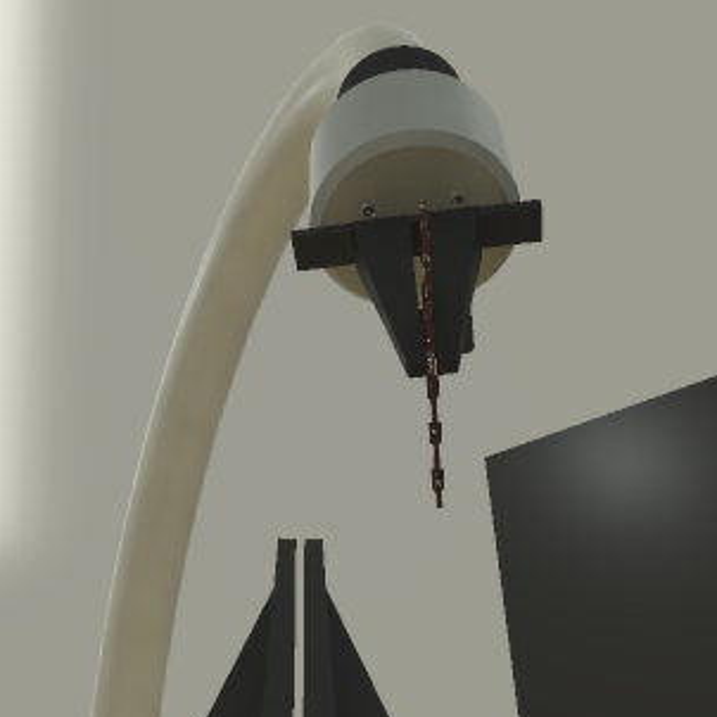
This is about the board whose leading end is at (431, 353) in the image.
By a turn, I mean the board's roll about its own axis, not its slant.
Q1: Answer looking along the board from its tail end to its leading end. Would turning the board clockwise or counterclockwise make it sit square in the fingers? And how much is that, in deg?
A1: clockwise, 3°
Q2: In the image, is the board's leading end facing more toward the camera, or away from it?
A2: toward
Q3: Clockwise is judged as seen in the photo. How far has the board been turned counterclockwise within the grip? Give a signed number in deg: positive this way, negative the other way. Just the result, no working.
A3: -3
